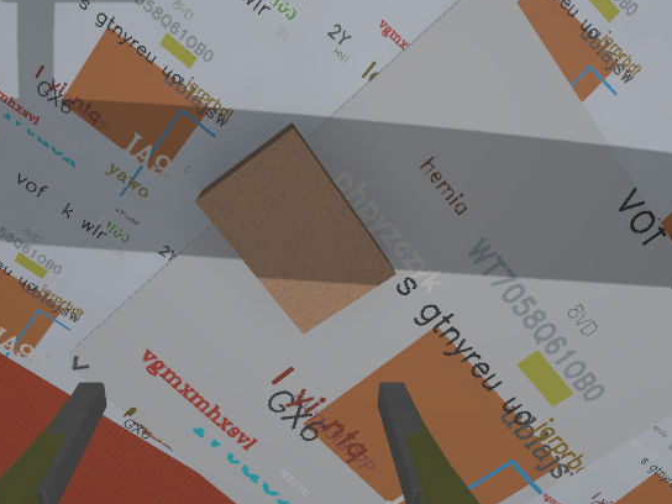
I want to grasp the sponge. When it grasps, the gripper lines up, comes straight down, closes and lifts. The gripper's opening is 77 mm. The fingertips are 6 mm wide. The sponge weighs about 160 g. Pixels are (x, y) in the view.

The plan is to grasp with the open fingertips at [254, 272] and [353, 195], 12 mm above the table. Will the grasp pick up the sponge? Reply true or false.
true
